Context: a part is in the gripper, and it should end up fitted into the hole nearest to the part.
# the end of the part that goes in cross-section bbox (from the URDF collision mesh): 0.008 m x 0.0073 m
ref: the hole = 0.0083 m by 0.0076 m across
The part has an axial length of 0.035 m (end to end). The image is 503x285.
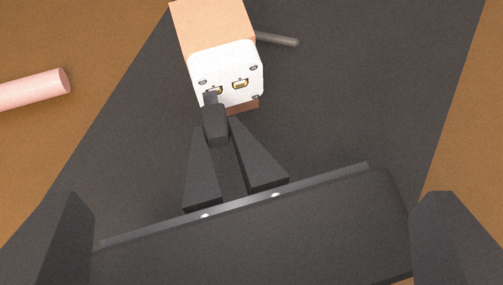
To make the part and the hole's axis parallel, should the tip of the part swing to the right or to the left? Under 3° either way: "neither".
left
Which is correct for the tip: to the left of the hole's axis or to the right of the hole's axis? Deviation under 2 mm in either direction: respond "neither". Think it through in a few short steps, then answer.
Tip at (209, 95), hole at (214, 91)
Gap along the axis ≈ 4.0 mm
Pushed straight in, it lands at (208, 89)
Its miss has a component of 5.6 px to the left
Scale that way ≈ 1.75 px/mm
Offset = 5.6 / 1.75 = 3.2 mm
=> left
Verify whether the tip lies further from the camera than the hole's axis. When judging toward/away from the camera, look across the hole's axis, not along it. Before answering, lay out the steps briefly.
Tip at (209, 95), hole at (214, 91)
Gap along the axis ≈ 4.0 mm
Pushed straight in, it lands at (208, 89)
Its miss has a component of 3.5 px nearer to the camera
Scale that way ≈ 0.87 px/mm
Offset = 3.5 / 0.87 = 4.0 mm
=> no
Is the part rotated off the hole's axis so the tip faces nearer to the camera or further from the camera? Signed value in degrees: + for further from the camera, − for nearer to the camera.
18
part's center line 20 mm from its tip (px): (214, 120)
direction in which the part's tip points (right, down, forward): [-0.19, -0.74, 0.64]
